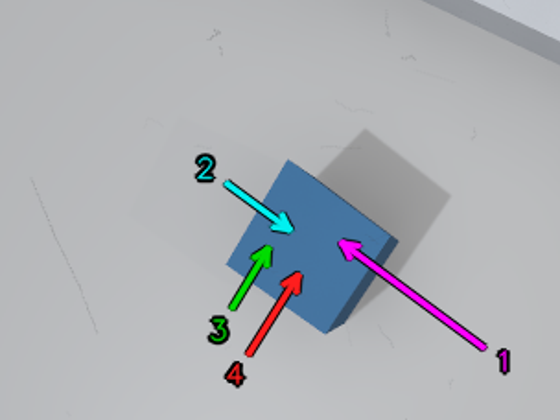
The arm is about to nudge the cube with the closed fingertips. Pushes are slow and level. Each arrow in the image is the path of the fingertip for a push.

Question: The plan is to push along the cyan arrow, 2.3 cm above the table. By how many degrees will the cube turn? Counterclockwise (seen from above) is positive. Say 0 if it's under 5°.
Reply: 0
